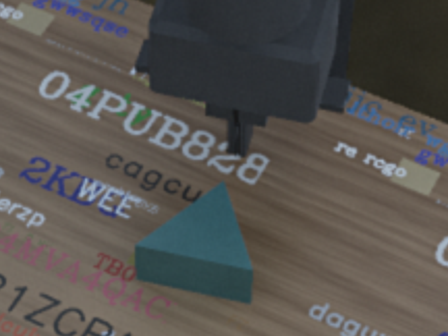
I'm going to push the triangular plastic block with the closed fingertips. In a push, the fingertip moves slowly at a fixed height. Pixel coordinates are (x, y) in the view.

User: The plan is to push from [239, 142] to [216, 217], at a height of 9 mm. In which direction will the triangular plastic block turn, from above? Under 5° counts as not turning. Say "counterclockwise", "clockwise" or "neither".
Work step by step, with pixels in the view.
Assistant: In the view, it goes mostly down.
The center of mass is at [203, 248]. Projected to the push's height, it's at [203, 256].
The push's line passes through the center of mass.
Pushing down, through the center of mass, slides it with almost no turn.
Answer: neither
